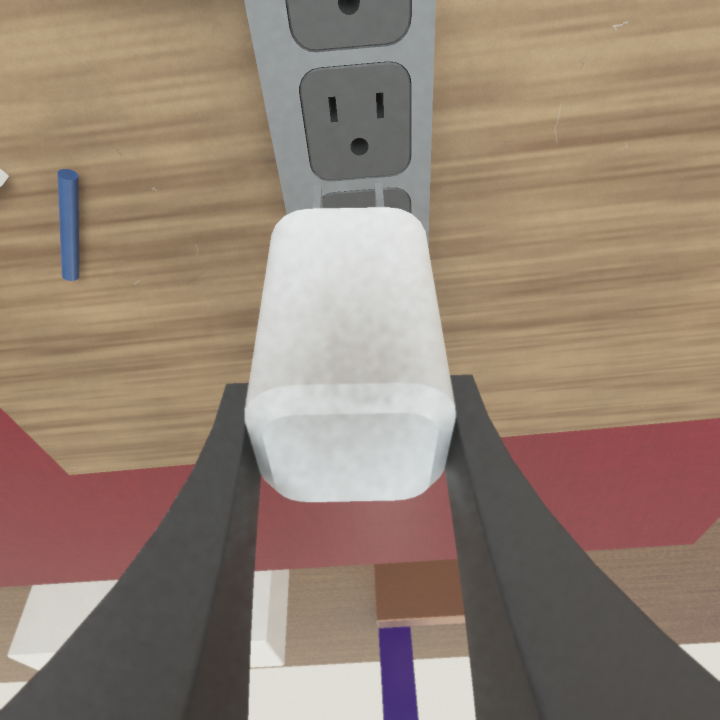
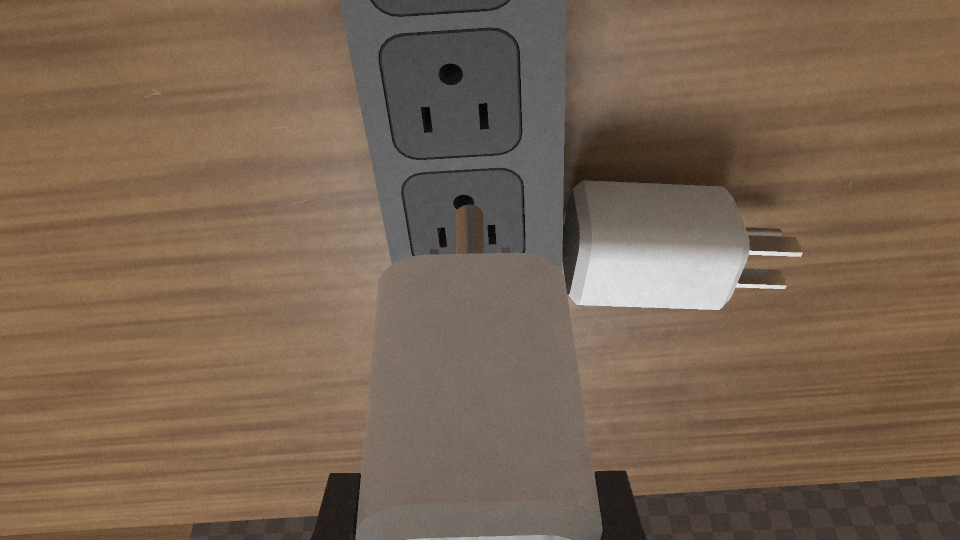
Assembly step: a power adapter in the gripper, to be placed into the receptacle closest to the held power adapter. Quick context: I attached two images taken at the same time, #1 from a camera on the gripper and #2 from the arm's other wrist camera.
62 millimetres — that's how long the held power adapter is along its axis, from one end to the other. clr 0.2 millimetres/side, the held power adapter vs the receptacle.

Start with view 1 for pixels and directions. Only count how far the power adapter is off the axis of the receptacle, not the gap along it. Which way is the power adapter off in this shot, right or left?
It's off to the left.
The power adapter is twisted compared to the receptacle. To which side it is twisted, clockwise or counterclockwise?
Clockwise
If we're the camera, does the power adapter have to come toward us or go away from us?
away from us
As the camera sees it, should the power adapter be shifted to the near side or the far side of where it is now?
the far side
